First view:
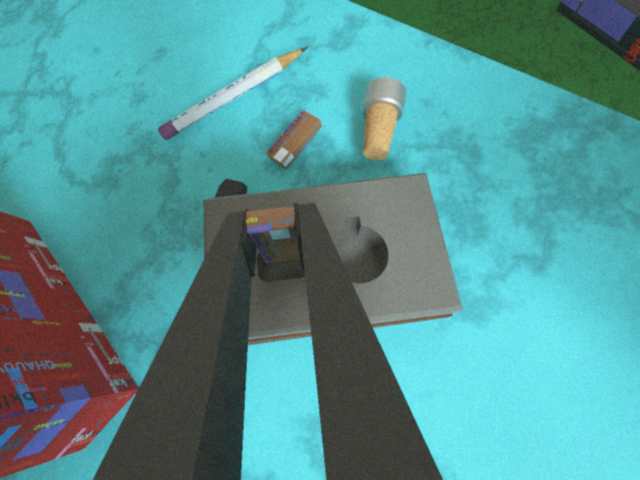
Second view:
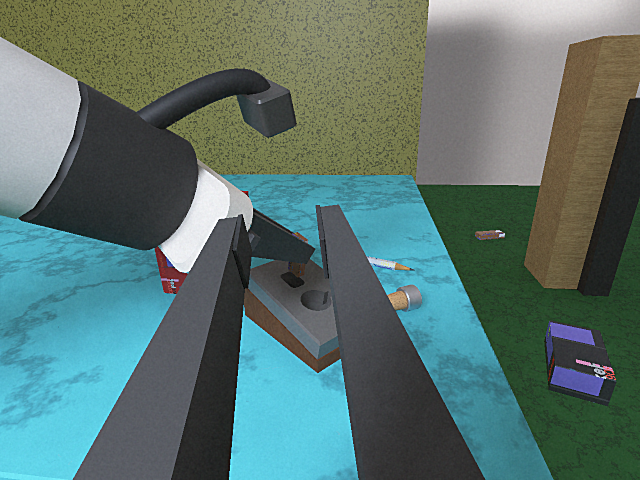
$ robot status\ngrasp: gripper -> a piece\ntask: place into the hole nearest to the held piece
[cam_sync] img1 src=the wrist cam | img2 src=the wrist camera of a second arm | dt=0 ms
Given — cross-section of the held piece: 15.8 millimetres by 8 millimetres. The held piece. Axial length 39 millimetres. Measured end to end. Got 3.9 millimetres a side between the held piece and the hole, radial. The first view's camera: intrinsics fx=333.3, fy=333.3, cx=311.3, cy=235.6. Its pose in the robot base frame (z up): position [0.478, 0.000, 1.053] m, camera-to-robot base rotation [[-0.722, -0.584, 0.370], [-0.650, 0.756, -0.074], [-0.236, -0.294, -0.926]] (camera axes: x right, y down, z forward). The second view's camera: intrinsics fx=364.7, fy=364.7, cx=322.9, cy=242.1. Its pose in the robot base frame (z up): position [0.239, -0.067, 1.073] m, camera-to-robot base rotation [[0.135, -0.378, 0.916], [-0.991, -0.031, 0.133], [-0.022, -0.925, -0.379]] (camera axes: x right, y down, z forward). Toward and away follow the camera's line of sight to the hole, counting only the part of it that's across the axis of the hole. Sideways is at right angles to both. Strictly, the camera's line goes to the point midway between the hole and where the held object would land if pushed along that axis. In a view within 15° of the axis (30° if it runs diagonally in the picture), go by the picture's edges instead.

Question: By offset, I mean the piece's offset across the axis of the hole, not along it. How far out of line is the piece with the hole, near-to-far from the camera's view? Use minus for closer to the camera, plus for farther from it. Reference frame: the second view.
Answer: +1 mm
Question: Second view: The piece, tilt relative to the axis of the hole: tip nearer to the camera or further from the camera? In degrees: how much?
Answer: 0°
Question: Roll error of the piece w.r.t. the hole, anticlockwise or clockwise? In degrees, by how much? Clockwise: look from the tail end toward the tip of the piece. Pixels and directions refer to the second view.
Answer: 0°
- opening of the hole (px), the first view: [282, 262]
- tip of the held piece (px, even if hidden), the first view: [282, 252]
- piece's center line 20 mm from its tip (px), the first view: [277, 237]
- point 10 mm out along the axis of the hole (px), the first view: [280, 257]
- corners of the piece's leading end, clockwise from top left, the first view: [265, 246], [298, 242], [300, 258], [266, 262]
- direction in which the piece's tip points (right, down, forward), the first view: [0.02, 0.33, 0.94]
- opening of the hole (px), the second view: [292, 279]
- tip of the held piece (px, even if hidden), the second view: [295, 272]
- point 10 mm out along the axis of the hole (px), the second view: [293, 270]
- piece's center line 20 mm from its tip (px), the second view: [297, 254]
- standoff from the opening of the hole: 8 mm
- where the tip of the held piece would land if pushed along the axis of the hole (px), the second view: [295, 279]
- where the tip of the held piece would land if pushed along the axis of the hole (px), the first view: [284, 257]
